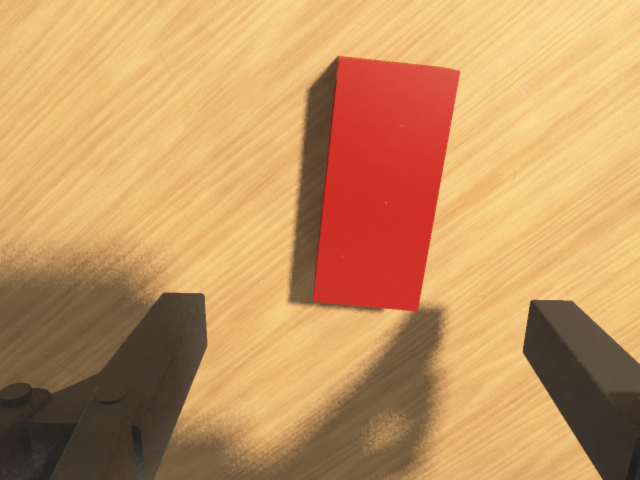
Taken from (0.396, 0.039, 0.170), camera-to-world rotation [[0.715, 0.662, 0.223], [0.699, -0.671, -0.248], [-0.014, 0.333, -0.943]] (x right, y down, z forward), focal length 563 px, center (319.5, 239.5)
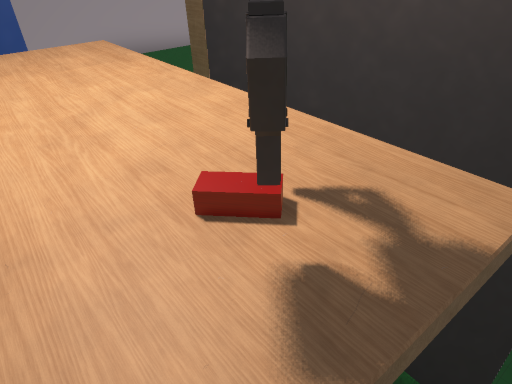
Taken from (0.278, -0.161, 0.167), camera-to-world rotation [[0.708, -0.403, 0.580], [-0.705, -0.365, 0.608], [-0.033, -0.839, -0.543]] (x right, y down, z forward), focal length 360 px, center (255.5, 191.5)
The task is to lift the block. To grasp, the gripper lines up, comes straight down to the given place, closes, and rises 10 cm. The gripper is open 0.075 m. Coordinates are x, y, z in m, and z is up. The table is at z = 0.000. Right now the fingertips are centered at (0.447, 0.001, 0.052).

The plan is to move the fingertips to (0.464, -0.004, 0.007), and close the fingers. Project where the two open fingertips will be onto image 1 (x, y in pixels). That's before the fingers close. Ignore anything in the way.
(267, 299) and (503, 304)

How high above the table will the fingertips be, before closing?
0.007 m

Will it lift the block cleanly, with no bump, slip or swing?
No
